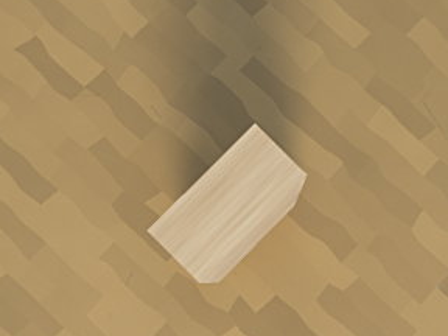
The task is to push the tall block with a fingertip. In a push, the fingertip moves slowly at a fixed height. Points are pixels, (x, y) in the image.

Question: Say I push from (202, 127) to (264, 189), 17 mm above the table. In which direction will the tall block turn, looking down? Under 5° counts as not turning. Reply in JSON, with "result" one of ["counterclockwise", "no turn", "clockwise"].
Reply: {"result": "clockwise"}
